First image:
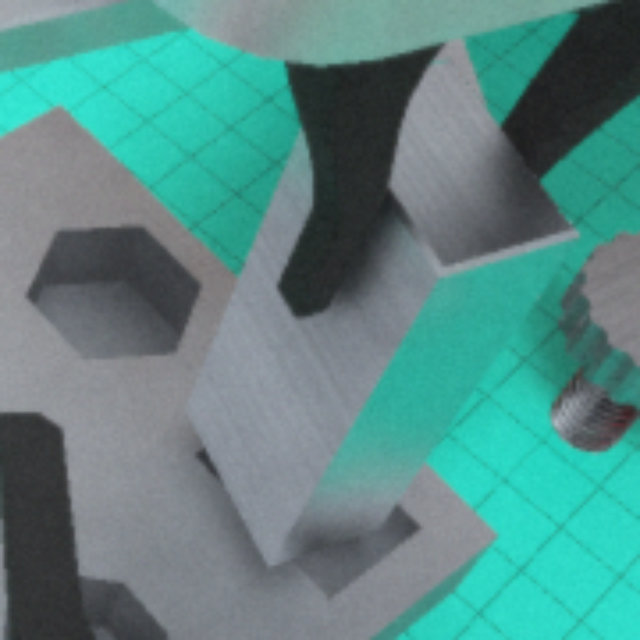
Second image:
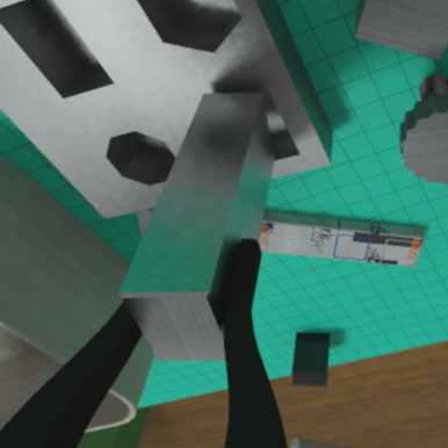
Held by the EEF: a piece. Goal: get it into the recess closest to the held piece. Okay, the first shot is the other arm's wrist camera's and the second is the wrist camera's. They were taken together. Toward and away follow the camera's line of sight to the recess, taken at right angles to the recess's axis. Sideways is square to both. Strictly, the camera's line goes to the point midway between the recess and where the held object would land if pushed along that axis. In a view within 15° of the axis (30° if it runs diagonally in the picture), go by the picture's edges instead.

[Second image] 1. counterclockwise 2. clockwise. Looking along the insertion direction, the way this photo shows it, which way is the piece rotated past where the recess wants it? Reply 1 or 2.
2

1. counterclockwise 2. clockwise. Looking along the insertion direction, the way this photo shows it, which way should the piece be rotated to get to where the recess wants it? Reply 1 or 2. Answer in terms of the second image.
1

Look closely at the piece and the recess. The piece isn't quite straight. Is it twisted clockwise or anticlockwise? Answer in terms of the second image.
clockwise

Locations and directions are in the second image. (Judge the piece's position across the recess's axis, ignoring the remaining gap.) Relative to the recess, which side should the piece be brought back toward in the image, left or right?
Right

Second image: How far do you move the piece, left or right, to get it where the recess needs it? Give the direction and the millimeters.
4.9 mm right

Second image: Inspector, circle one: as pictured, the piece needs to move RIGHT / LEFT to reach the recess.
Right

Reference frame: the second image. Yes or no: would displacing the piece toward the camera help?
No

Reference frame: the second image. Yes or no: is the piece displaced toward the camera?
Yes

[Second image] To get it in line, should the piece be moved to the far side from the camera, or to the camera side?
To the far side from the camera, 1.4 mm.
